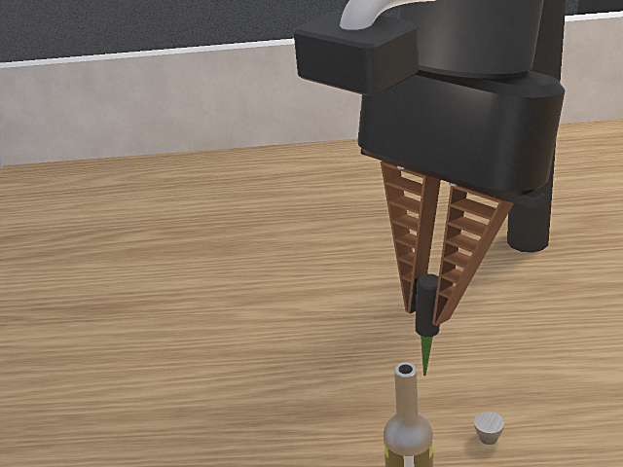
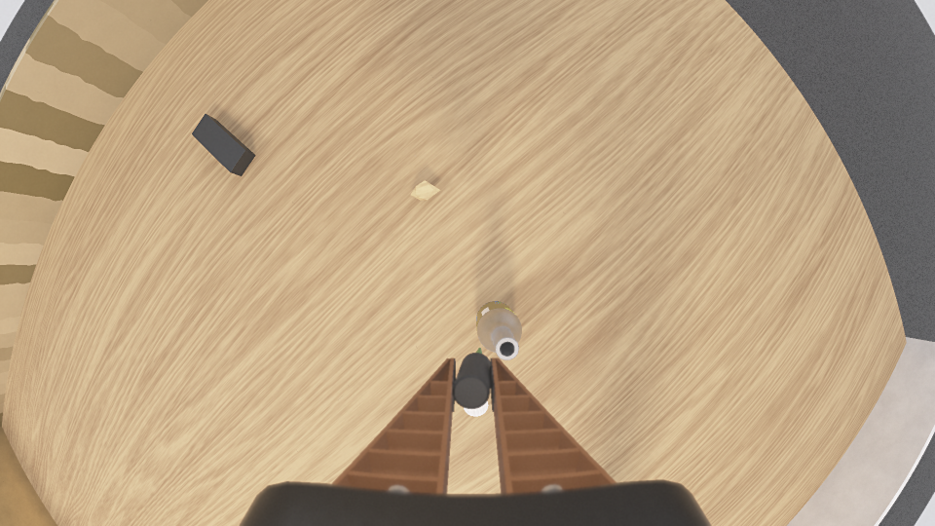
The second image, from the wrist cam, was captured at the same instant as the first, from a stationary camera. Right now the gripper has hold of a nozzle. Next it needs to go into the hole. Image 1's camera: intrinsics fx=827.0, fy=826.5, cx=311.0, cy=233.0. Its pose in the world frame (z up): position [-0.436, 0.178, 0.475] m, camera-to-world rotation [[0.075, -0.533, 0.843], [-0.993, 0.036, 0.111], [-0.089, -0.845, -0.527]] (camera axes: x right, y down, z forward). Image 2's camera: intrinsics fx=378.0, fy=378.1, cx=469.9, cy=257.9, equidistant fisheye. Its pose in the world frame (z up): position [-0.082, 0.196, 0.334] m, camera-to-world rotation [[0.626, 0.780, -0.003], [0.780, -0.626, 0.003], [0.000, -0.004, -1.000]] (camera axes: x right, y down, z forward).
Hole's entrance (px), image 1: [405, 369]
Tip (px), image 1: [424, 375]
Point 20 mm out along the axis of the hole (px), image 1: [404, 345]
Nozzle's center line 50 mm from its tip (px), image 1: [427, 314]
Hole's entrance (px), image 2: [507, 349]
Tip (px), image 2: [479, 348]
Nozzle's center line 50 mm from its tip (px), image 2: [474, 373]
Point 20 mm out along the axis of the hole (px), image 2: [510, 357]
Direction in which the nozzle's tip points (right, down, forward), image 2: [0.07, 0.01, 1.00]
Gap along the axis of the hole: 5.1 mm
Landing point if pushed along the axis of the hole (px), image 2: [479, 346]
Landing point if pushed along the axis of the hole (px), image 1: [424, 381]

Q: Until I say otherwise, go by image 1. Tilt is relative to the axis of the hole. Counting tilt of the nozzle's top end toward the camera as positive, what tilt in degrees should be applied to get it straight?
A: -3°

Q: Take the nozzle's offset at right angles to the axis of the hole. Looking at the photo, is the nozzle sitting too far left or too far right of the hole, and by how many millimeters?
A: Too far right, 12.1 mm

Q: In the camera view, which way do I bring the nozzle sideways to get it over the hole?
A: To the left

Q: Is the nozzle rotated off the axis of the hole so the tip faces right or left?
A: Left

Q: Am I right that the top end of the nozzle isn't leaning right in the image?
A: No

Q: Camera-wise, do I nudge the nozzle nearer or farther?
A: farther

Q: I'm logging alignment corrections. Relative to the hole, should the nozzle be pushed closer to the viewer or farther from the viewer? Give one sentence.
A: It should be pushed farther from the viewer.

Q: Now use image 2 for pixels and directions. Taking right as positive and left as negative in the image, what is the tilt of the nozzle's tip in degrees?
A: 4°
